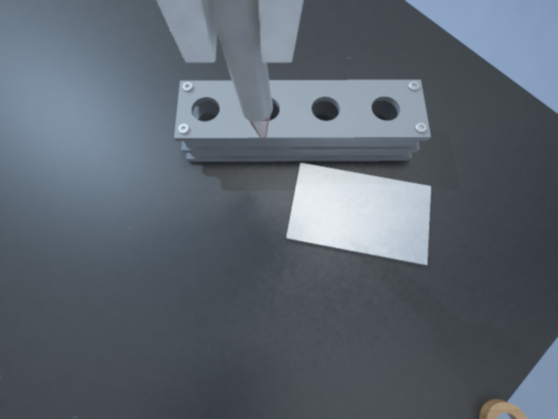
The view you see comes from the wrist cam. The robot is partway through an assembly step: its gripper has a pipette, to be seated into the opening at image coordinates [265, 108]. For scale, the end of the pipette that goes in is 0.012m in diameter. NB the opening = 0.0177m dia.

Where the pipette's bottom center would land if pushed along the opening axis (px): [265, 160]
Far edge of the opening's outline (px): [265, 96]
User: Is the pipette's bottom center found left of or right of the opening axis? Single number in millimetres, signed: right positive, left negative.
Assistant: -1.9
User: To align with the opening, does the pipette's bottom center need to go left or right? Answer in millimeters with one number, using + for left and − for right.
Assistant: -1.9
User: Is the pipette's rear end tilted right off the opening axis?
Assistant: No
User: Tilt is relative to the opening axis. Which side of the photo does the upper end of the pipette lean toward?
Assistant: The left.
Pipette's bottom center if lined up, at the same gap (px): [264, 82]
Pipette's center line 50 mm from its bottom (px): [250, 76]
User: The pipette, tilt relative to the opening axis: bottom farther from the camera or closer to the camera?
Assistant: Farther
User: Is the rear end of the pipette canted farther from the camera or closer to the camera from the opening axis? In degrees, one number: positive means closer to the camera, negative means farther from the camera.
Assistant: 3
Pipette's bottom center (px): [263, 139]
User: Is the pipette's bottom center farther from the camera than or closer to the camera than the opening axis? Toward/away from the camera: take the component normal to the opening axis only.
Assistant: Closer
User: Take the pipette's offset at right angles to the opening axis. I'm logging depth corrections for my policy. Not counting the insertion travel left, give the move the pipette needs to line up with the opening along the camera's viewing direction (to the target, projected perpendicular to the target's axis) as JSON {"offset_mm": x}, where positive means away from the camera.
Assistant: {"offset_mm": 34.8}
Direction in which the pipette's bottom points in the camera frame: [0.07, 0.27, 0.96]
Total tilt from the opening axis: 5°
